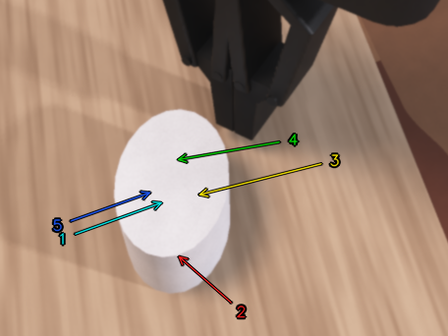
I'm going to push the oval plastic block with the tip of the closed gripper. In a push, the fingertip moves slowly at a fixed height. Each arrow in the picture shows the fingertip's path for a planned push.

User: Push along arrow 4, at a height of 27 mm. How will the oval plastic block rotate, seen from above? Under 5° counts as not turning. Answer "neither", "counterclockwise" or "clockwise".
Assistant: counterclockwise
